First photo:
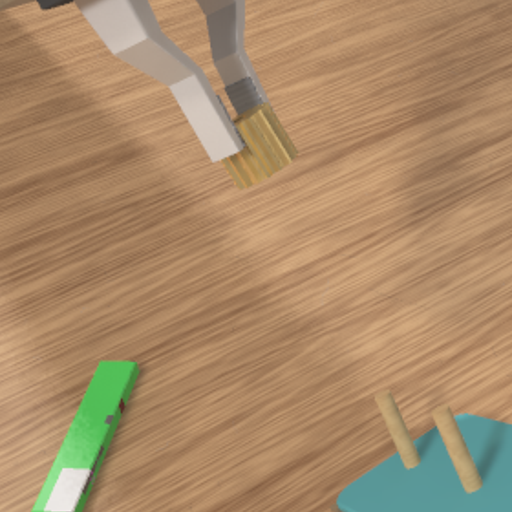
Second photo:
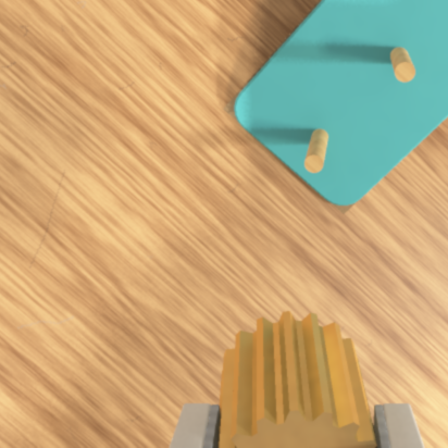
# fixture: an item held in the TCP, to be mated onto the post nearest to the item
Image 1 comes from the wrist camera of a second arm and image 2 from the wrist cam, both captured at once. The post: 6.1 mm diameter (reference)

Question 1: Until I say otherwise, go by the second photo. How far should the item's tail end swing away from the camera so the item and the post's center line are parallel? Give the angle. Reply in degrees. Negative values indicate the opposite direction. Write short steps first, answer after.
Leading end at [290, 366]
10 mm back along its center line: [294, 415]
If it were straight, that would be at [282, 412]
The difference has a component of 1.3 px further from the camera
At about 5.07 px/mm, that's 1.3 / 5.07 = 0.3 mm
Its tail end leans asin(0.3 / 10) = 2° that way, so its leading end points nearer to the camera
=> -2
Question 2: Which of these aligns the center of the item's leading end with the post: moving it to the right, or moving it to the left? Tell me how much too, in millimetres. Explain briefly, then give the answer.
Leading end at [290, 366], post at [313, 163]
Gap along the axis ≈ 88.1 mm
Pushed straight on, it lands at [323, 174]
Its miss has a component of 11.4 px to the right
Scale that way ≈ 3.1 px/mm
Offset = 11.4 / 3.1 = 3.7 mm
=> Left, 3.7 mm
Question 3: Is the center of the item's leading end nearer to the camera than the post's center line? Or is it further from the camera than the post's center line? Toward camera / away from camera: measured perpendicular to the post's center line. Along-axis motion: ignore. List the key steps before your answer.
The second photo: leading end at [290, 366], post at [313, 163]
The first photo: leading end at [268, 170], post at [382, 394]
Let g be the gap along the axis, d the offset away from the second photo's camera, and s the offset to the right in the second photo
s ≈ 3.7 mm
In the second photo it looks 35.2 mm out along the axis: 0.37 g + 0.93 d - 0.03 s = 35.2
In the first photo it looks 83.4 mm out along the axis: 0.95 g + 0.19 d - 0.24 s = 83.4
Solving: g = 88.1 mm, d = 2.9 mm
=> Further
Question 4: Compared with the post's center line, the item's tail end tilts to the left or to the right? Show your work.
Leading end at [290, 366]
10 mm back along its center line: [294, 415]
If it were straight, that would be at [282, 412]
The difference has a component of 11.9 px to the right
At about 6.4 px/mm, that's 11.9 / 6.4 = 1.9 mm
Its tail end leans asin(1.9 / 10) = 11° that way, so its leading end points to the left
=> Right
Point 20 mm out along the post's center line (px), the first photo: [359, 343]
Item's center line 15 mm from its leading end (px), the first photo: [244, 132]
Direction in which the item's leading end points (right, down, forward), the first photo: [0.48, 0.84, 0.26]
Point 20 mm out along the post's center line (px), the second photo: [308, 189]
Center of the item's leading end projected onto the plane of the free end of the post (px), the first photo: [371, 400]
